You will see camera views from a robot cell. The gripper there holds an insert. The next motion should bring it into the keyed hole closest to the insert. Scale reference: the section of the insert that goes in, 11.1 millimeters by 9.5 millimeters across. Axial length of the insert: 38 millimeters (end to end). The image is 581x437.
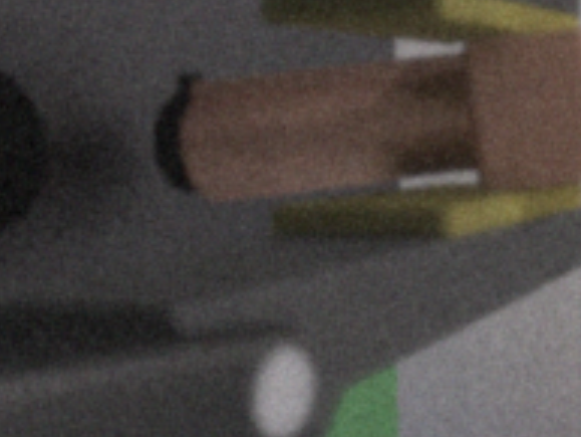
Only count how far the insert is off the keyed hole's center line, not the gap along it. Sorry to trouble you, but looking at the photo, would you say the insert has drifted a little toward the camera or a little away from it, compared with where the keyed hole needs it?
toward
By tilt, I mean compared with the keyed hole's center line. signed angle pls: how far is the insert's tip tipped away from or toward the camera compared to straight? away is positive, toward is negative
-12°
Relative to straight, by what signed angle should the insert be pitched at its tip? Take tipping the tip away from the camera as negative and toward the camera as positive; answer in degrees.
-12°
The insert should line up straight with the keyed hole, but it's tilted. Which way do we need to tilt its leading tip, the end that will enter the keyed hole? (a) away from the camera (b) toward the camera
a
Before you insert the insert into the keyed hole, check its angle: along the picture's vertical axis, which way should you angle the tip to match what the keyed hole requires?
Up
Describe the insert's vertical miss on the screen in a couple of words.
Too far down
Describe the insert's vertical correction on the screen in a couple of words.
Move it up
